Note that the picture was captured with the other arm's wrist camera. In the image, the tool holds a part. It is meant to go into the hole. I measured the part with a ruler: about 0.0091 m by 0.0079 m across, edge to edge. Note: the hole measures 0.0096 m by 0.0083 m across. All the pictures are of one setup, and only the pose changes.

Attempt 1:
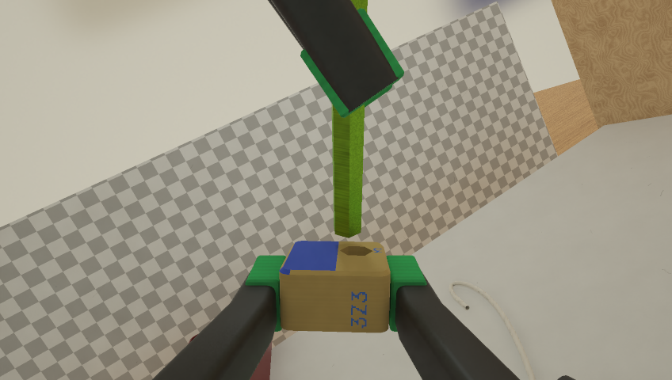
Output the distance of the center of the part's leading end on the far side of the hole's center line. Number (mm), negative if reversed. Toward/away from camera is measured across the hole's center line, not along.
6
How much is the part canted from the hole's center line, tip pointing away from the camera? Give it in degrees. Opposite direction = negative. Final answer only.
21
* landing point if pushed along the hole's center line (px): (347, 243)
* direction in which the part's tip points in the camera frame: [0.01, 0.86, 0.51]
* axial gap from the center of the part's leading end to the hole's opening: 4 mm

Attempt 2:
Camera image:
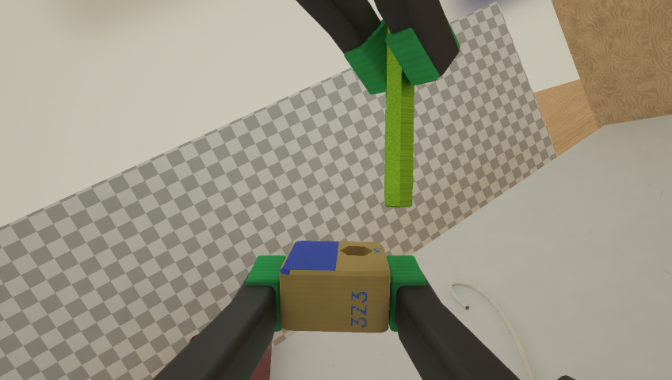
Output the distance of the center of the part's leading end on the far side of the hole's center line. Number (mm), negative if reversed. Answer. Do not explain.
6
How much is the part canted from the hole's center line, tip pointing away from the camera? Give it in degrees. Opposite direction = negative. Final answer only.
-5
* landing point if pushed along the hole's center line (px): (396, 245)
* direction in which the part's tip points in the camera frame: [0.00, 1.00, 0.07]
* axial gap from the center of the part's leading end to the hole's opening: 12 mm

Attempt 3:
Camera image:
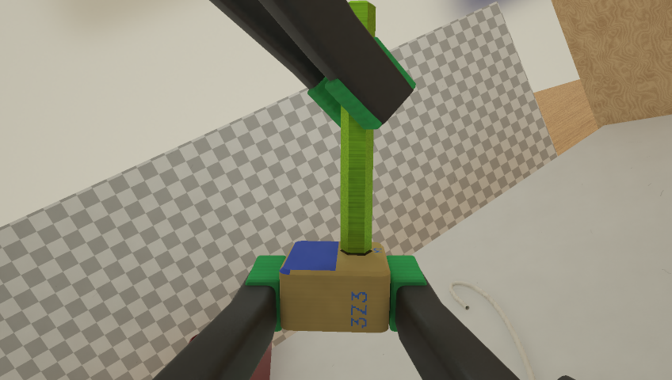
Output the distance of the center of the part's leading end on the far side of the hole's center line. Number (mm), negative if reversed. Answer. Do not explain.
0
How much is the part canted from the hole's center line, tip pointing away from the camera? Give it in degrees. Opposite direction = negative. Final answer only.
0
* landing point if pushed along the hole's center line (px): (355, 250)
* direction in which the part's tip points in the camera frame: [0.00, 0.99, 0.16]
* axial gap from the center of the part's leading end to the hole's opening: 0 mm

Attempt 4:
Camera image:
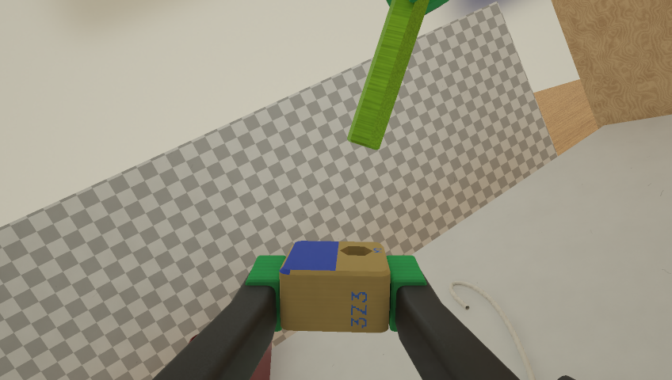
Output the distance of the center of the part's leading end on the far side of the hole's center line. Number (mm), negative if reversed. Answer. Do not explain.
-8
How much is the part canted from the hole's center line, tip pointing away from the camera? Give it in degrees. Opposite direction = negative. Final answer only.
-3
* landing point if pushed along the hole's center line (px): (360, 260)
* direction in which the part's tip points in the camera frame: [-0.31, 0.94, 0.12]
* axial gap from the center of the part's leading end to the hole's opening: 31 mm
